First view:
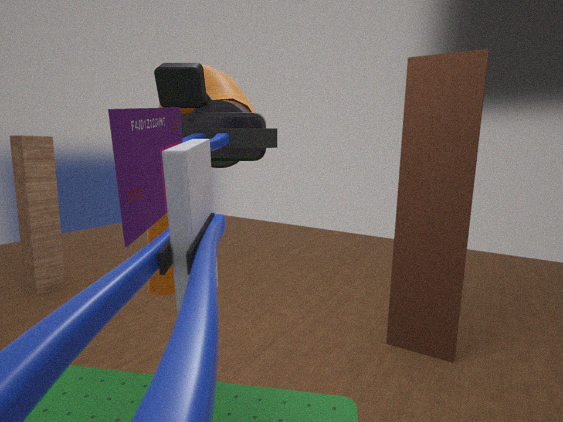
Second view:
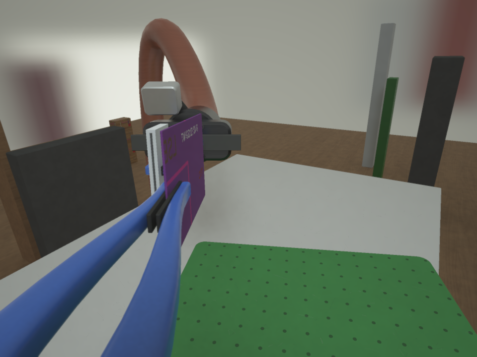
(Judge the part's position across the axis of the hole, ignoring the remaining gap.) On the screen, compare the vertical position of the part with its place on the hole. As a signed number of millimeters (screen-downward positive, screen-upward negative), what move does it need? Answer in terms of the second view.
+13 mm
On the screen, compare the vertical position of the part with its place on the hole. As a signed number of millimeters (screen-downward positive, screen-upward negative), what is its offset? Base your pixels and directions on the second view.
-13 mm
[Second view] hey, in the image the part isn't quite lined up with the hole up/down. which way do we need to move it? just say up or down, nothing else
down
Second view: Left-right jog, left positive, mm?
34 mm
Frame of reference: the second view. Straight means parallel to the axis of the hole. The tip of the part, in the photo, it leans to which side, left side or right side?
right
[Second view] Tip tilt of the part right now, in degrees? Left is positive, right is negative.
-2.3°
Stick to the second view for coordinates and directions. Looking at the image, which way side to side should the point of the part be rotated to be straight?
Left
